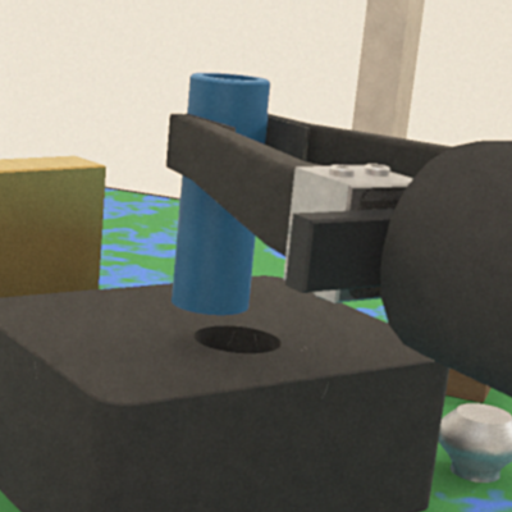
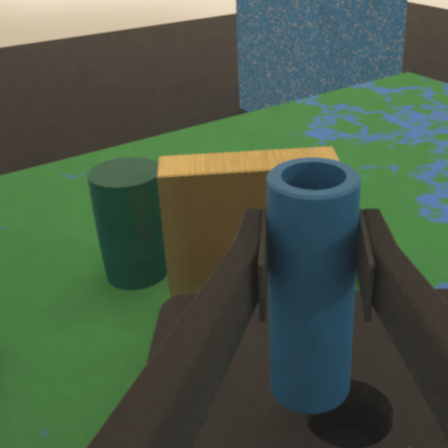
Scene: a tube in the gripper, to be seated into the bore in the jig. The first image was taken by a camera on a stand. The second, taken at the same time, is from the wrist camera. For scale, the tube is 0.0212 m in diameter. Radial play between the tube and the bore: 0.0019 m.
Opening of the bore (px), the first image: (237, 339)
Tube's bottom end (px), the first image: (210, 303)
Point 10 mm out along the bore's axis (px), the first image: (240, 305)
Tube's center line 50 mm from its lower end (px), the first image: (226, 120)
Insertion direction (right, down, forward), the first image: [-0.08, 0.96, 0.28]
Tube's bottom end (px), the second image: (310, 383)
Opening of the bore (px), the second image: (348, 412)
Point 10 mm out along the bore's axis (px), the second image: (350, 384)
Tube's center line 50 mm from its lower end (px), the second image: (312, 219)
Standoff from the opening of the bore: 11.6 mm
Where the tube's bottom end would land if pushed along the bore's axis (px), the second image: (309, 415)
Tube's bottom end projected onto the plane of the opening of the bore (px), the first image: (206, 343)

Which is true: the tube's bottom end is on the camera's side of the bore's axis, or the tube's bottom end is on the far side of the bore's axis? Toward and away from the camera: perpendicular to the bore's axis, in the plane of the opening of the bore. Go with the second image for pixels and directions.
Camera's side

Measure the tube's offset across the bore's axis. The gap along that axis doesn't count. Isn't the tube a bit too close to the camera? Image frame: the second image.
Yes

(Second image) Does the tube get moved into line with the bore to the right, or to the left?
right

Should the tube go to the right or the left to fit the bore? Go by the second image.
It should go to the right.
